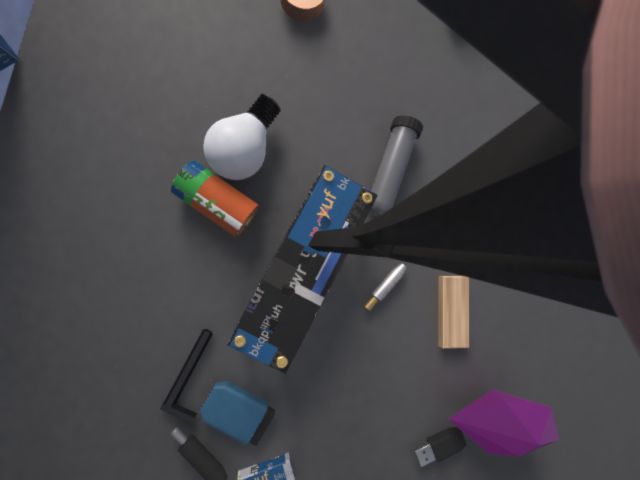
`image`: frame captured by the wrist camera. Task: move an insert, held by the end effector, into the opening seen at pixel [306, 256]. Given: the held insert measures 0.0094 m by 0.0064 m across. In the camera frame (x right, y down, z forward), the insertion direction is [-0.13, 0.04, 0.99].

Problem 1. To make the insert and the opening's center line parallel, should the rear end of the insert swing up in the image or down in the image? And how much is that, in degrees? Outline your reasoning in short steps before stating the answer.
Tip at (316, 241)
50 mm back along its center line: (347, 240)
If it were straight, that would be at (332, 236)
The difference has a component of 4.7 px down in the image
At about 2.38 px/mm, that's 4.7 / 2.38 = 2.0 mm
Its rear end leans asin(2.0 / 50) = 2° that way, so its tip points up in the image
=> Up, 2°

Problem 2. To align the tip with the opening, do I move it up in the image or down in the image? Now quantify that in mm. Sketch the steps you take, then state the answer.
Tip at (316, 241), opening at (306, 256)
Gap along the axis ≈ 12.6 mm
Pushed straight in, it lands at (313, 242)
Its miss has a component of 13.9 px up in the image
Scale that way ≈ 1.67 px/mm
Offset = 13.9 / 1.67 = 8.3 mm
=> Down, 8.3 mm

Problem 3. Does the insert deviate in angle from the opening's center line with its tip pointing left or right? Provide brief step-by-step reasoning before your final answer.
Tip at (316, 241)
50 mm back along its center line: (347, 240)
If it were straight, that would be at (332, 236)
The difference has a component of 15.8 px right
At about 2.34 px/mm, that's 15.8 / 2.34 = 6.8 mm
Its rear end leans asin(6.8 / 50) = 8° that way, so its tip points left
=> Left

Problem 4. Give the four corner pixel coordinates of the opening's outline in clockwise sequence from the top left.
(304, 246), (314, 251), (307, 265), (297, 260)
